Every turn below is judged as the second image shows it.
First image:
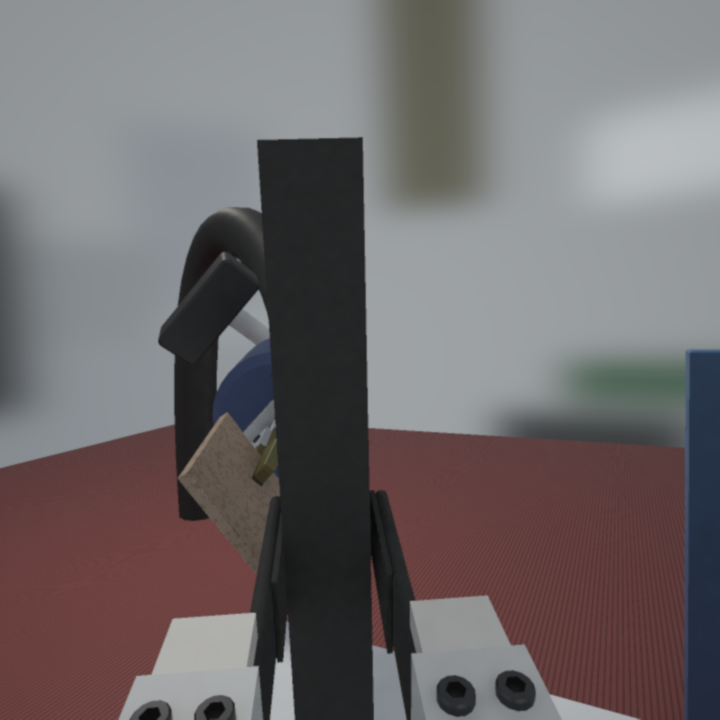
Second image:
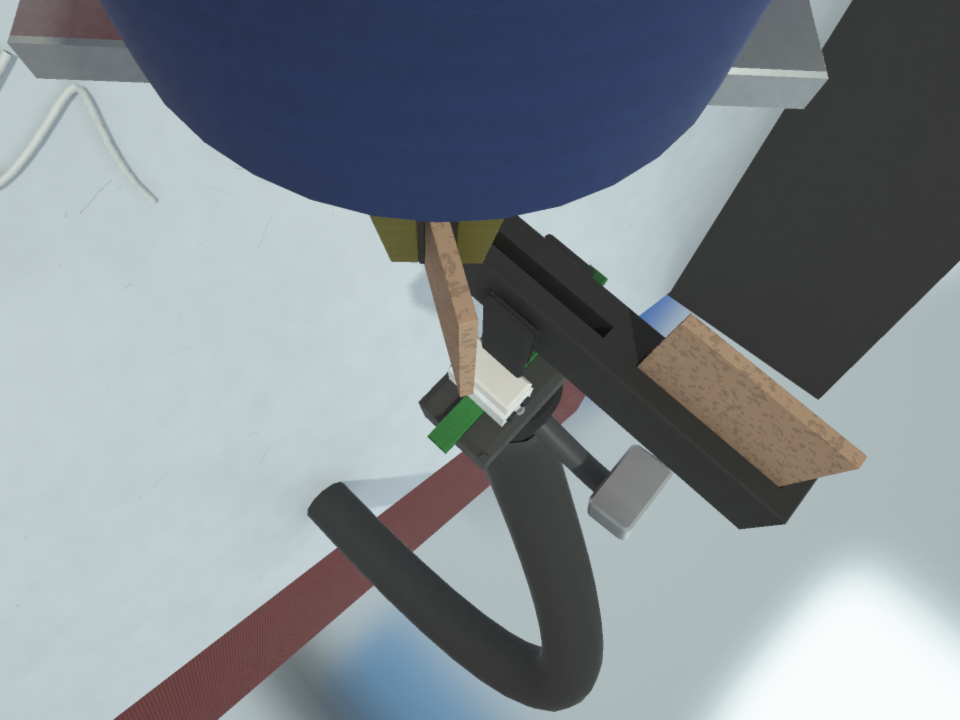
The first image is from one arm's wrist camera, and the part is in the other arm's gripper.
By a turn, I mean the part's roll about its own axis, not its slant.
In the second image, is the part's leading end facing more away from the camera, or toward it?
away
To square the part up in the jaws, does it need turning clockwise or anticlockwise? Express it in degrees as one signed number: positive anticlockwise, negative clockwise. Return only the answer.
-14
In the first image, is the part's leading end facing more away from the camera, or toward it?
toward
